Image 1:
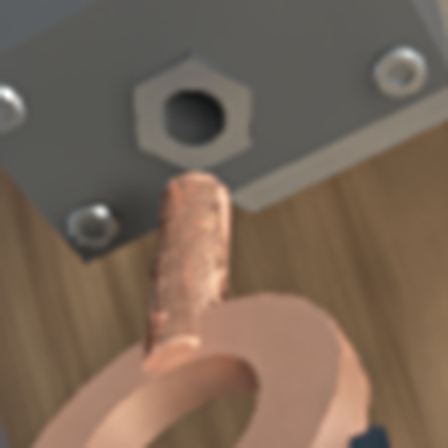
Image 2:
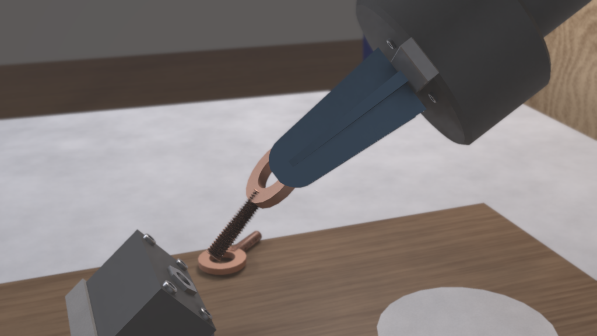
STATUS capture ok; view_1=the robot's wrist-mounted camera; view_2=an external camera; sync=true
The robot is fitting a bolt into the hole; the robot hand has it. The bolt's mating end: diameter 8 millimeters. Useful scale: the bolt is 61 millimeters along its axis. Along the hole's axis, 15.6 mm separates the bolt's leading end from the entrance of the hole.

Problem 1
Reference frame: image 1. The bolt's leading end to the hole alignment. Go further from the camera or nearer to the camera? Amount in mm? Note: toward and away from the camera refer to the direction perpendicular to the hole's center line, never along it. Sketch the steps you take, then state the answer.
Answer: Image 1: tip at (195, 202), hole at (193, 118)
Image 2: tip at (212, 255), hole at (183, 278)
Let g be the gap along the axis, d the offset away from image 1's camera, and s the offset to the right in image 1
s ≈ 1.5 mm
In image 1 it looks 9.6 mm out along the axis: 0.5 g + 0.86 d - 0.01 s = 9.6
In image 2 it looks 15.5 mm out along the axis: 0.98 g - 0.04 d + 0.2 s = 15.5
Solving: g = 15.6 mm, d = 2.1 mm
Final answer: 2.1 mm nearer
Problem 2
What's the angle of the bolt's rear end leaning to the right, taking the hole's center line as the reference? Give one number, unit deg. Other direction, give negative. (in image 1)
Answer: 1
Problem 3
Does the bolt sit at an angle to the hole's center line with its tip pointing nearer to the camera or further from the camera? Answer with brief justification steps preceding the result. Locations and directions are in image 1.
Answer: Tip at (195, 202)
30 mm back along its center line: (186, 351)
If it were straight, that would be at (175, 379)
The difference has a component of 27.7 px nearer to the camera
At about 7.95 px/mm, that's 27.7 / 7.95 = 3.5 mm
Its rear end leans asin(3.5 / 30) = 7° that way, so its tip points further from the camera
Final answer: further
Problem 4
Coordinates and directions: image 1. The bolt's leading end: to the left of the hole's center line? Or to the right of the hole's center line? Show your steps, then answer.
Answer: Tip at (195, 202), hole at (193, 118)
Gap along the axis ≈ 15.6 mm
Pushed straight in, it lands at (203, 133)
Its miss has a component of 11.7 px to the right
Scale that way ≈ 8.01 px/mm
Offset = 11.7 / 8.01 = 1.5 mm
Final answer: right
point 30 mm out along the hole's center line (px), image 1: (174, 262)
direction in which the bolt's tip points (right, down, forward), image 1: [-0.05, -0.48, 0.87]
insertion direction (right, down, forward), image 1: [-0.01, -0.58, 0.82]
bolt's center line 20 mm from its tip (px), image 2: (241, 219)
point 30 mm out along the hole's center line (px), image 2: (232, 228)
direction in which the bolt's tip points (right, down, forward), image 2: [-0.61, 0.79, -0.05]
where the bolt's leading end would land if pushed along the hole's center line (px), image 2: (187, 282)
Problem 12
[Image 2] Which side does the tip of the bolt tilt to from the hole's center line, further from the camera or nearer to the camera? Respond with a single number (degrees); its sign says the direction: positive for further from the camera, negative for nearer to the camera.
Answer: -2
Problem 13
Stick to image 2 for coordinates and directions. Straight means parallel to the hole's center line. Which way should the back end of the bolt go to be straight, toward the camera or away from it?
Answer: Toward the camera, by 2°.
